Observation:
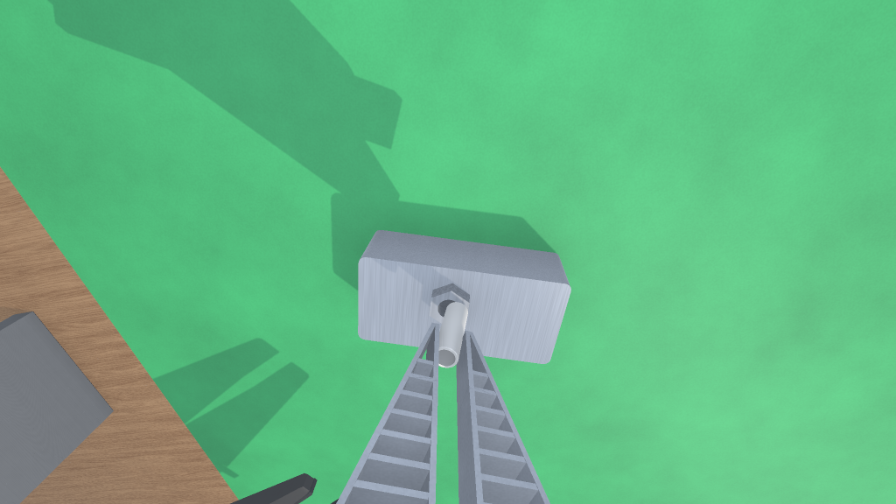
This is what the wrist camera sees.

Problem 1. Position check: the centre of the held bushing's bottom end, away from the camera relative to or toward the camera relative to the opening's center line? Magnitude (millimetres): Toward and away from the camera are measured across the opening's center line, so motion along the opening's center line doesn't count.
0 mm

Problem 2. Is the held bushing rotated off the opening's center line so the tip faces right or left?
Right

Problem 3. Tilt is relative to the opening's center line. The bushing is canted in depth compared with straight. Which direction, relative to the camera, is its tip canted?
Away from the camera
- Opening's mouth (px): (449,309)
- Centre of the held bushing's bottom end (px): (457,311)
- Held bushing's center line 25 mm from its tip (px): (447,350)
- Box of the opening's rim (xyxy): [437, 299, 460, 318]
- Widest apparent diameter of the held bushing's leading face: 22 px
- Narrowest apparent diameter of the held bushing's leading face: 18 px
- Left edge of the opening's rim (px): (437,308)
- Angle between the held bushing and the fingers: 10 deg
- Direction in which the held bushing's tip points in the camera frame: [0.16, -0.42, 0.89]
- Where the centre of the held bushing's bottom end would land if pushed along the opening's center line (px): (457,309)
